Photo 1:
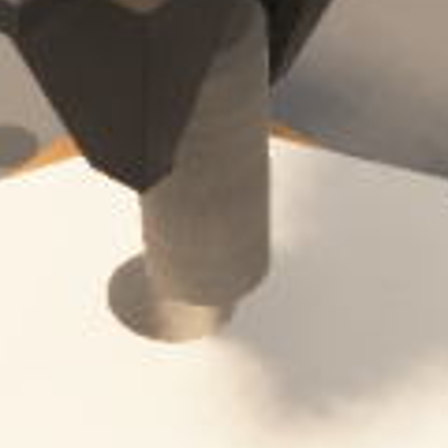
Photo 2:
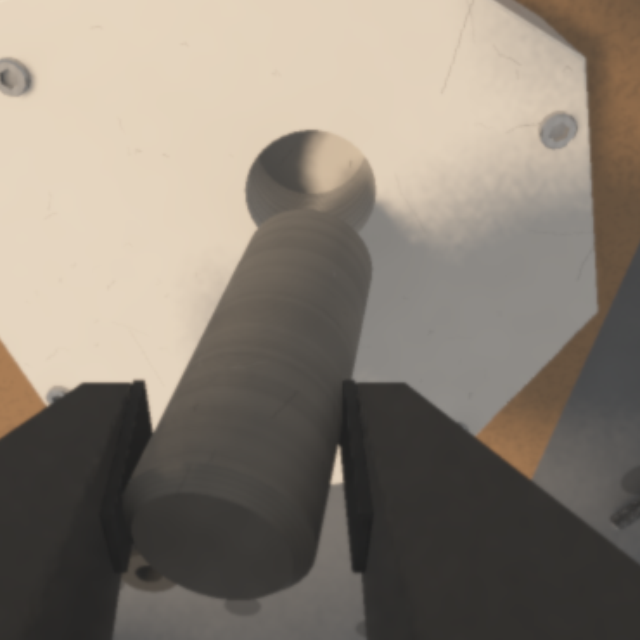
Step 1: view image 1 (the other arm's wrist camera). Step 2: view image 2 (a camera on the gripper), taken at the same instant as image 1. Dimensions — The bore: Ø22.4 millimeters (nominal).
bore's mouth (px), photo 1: (171, 294)
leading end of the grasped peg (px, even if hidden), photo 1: (208, 262)
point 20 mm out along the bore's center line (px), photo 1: (177, 208)
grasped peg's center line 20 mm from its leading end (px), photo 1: (203, 185)
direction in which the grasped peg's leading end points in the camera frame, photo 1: [0.04, 0.62, 0.78]
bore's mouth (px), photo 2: (310, 194)
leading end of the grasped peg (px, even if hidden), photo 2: (310, 262)
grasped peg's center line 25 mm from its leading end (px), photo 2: (278, 353)
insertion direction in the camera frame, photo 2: [0.05, -0.62, 0.78]
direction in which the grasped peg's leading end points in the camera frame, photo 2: [0.21, -0.61, 0.77]
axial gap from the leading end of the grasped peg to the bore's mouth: 11 mm
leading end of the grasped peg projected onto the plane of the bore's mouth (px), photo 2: (310, 229)
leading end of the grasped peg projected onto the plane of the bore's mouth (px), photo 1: (204, 310)

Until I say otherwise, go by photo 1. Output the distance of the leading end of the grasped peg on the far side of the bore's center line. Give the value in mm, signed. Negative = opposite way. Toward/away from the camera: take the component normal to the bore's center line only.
-3

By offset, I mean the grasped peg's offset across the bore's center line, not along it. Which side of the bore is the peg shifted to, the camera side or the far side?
The camera side, 3 mm.

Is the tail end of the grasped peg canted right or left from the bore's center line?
left

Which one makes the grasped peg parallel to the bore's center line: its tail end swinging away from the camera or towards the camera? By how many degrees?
8° away

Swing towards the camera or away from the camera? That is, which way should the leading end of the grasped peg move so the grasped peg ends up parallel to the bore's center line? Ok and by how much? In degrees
8° towards

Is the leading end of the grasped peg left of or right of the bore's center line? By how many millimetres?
6 mm right

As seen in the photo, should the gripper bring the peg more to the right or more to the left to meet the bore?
It should bring it more to the left.

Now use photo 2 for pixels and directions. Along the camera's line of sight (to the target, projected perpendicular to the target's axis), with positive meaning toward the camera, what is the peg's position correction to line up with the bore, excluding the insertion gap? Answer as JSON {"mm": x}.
{"mm": 7}

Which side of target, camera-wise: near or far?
Far.
